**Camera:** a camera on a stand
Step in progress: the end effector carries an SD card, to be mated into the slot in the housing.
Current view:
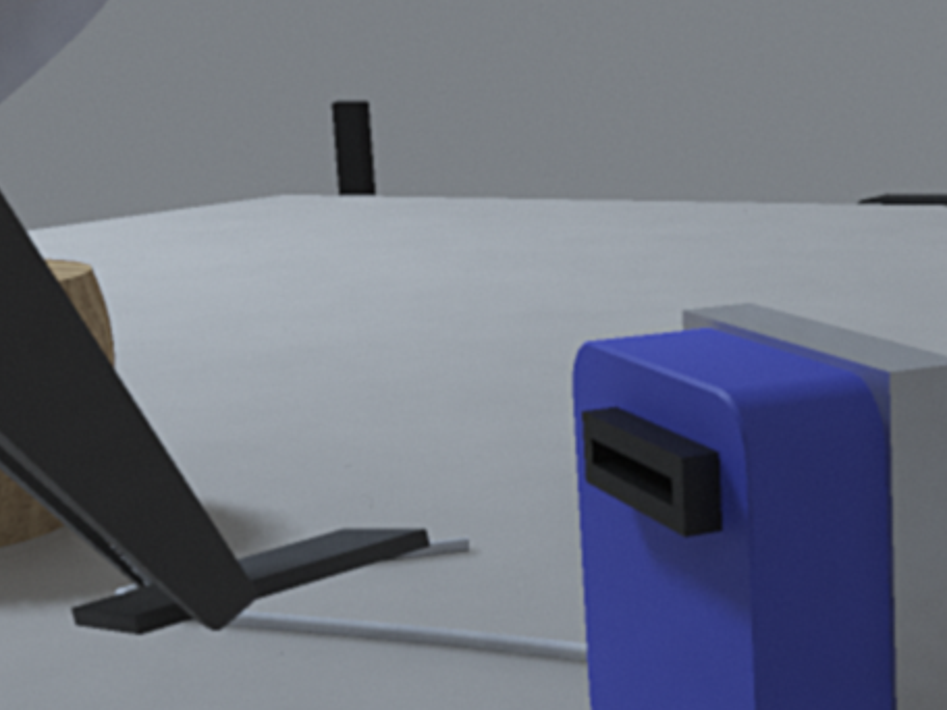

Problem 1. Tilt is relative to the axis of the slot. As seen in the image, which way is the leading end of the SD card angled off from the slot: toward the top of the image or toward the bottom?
top

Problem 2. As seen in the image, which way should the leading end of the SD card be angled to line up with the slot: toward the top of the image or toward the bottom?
bottom

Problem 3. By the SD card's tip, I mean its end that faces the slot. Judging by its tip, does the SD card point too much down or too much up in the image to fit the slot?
up

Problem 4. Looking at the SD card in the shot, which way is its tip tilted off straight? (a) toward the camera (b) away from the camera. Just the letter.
b

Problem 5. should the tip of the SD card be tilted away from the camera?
no

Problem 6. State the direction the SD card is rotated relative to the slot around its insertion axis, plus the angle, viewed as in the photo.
counterclockwise, 11°

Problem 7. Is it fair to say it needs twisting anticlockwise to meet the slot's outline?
No

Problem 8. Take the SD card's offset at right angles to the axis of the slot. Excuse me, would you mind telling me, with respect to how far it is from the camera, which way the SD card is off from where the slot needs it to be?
Too far from the camera

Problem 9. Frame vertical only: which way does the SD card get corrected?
Toward the top

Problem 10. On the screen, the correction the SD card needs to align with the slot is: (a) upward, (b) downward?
(a) upward
